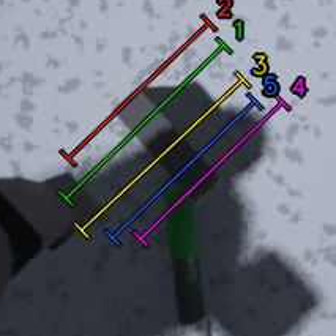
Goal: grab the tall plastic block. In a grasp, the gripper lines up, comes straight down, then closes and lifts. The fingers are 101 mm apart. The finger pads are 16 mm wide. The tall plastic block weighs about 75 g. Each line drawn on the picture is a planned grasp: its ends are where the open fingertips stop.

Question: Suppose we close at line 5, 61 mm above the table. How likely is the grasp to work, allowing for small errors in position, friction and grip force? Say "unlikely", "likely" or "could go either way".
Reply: likely
